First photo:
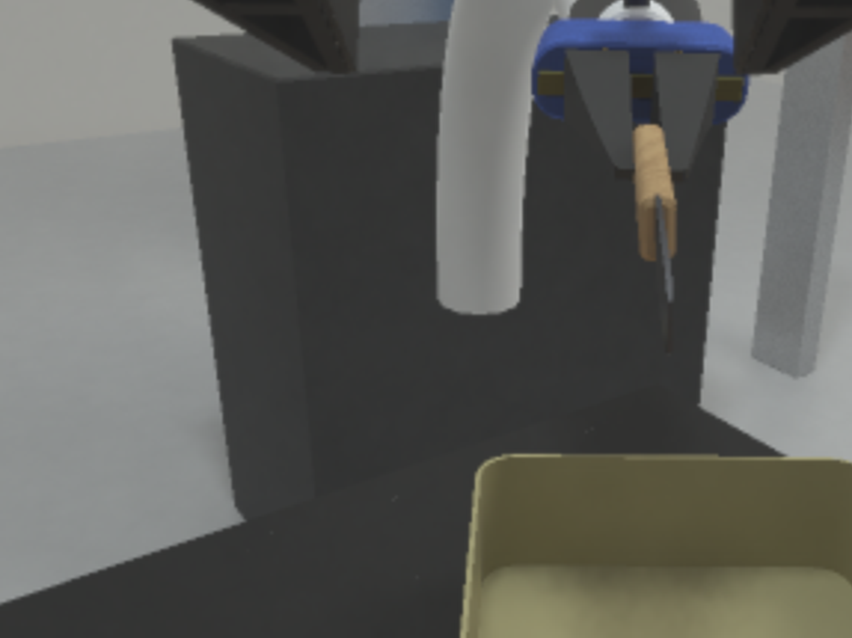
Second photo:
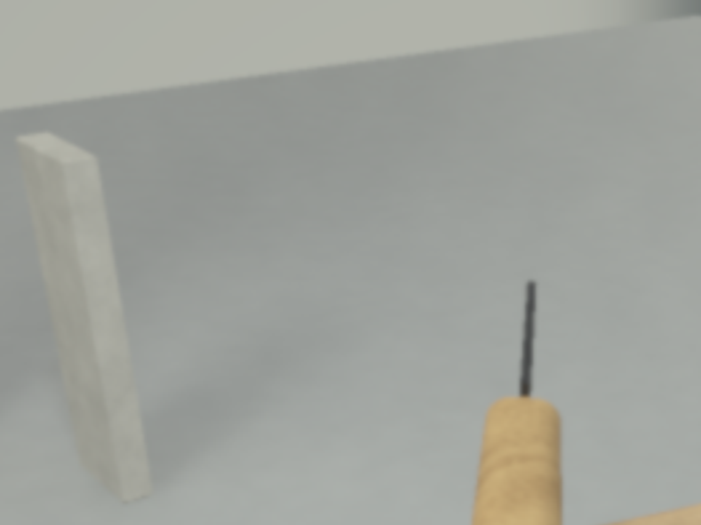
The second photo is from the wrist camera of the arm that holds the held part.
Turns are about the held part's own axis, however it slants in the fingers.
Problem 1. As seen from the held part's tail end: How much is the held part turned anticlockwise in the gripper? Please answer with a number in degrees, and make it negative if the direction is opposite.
-4
